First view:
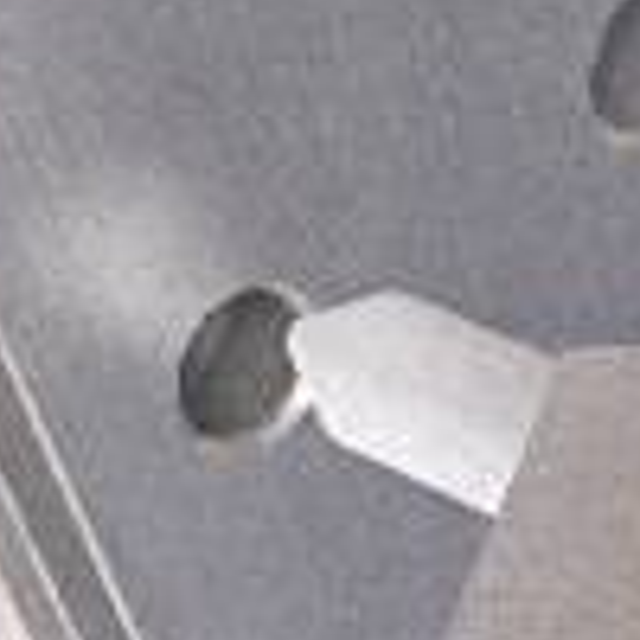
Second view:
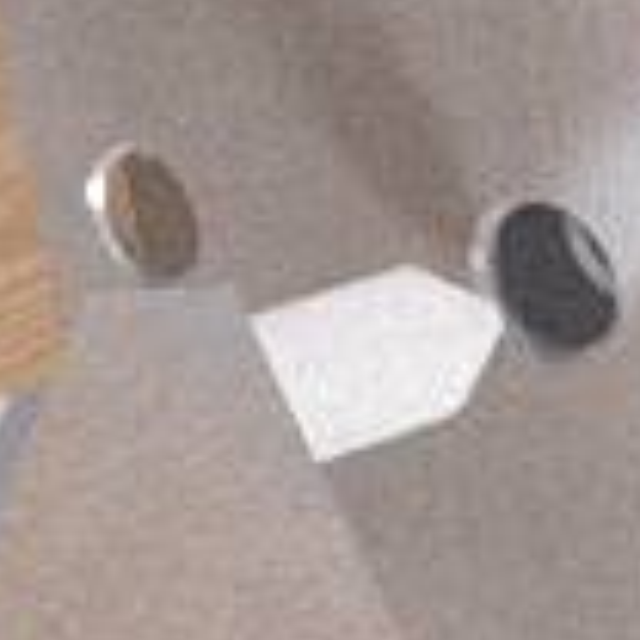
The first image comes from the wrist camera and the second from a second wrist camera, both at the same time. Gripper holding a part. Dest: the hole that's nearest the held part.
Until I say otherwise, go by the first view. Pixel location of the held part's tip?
(301, 335)

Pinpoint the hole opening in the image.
(250, 371)

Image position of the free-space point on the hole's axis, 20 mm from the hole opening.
(395, 449)

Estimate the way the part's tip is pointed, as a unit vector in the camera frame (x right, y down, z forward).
[-0.79, -0.38, 0.48]

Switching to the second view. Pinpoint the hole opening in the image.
(543, 282)

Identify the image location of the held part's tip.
(487, 320)

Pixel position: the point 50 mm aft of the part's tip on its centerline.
(49, 470)

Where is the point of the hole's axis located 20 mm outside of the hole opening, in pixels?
(404, 365)

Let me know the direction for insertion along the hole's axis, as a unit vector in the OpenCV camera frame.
[0.73, -0.42, 0.54]

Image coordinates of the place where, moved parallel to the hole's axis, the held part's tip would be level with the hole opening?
(512, 304)

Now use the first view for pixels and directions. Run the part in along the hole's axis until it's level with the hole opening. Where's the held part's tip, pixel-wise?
(274, 321)

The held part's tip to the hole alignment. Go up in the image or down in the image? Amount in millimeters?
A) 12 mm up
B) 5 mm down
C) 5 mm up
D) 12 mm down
B

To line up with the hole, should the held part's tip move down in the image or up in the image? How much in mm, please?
down, 5 mm

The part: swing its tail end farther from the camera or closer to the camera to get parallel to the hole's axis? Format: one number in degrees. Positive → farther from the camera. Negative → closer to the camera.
-9

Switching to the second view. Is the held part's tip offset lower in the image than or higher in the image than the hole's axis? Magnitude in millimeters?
0 mm

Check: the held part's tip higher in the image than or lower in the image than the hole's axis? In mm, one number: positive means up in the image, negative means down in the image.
0
